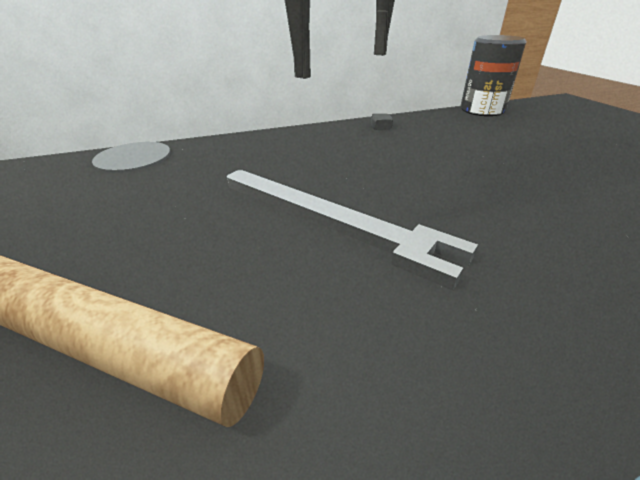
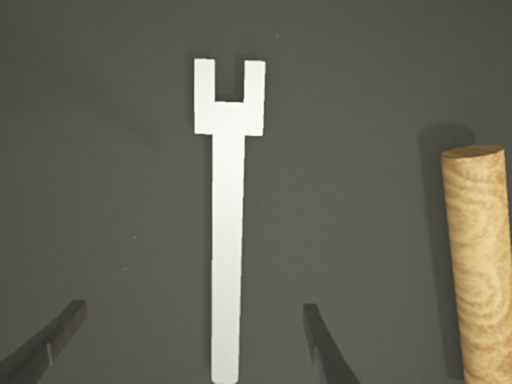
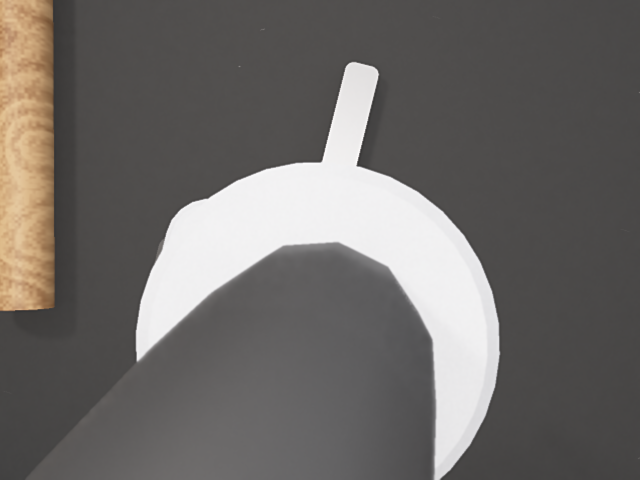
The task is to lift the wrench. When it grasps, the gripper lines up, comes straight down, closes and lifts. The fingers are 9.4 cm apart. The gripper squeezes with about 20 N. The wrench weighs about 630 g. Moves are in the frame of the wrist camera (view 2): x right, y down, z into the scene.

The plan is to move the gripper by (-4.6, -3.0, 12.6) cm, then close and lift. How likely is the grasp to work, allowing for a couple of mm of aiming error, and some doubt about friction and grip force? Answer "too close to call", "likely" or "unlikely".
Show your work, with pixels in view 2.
Open fingertips: (102, 219) and (223, 221)
Their height above the table: 0.3 cm
Way in: a finger hits the wrench at (229, 220).
Answer: unlikely

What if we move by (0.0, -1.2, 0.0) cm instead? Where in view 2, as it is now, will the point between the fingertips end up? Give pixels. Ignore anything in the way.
(195, 283)

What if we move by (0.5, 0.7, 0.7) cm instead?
(207, 320)
